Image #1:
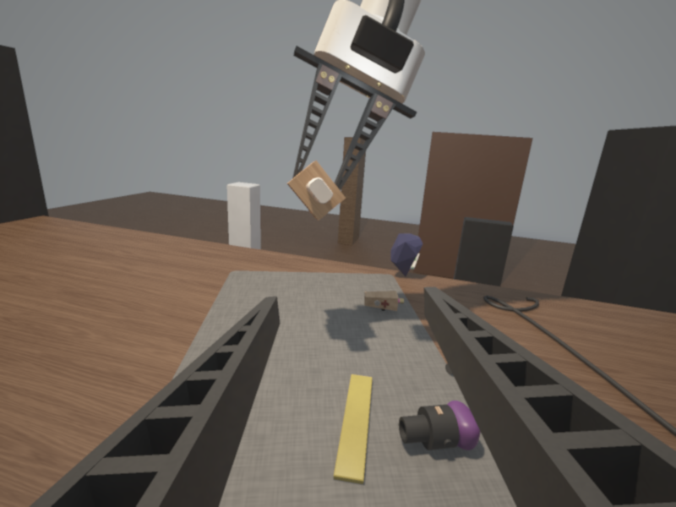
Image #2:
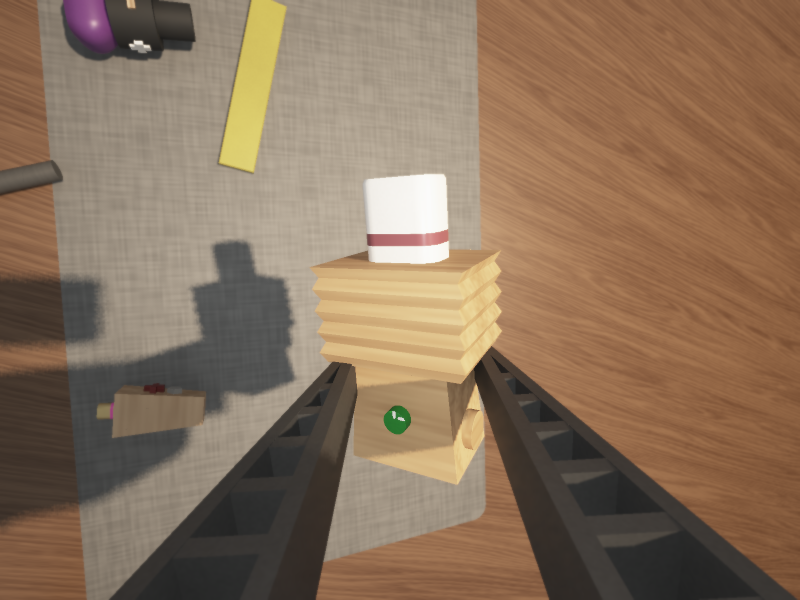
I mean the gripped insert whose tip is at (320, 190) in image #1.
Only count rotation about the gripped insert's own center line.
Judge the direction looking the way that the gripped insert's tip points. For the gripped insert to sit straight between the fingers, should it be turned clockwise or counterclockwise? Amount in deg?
Clockwise, 27°

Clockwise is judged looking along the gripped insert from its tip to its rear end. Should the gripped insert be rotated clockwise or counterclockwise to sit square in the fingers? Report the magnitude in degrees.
Counterclockwise, 27°

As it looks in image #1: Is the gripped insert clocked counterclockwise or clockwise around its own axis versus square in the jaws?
Clockwise
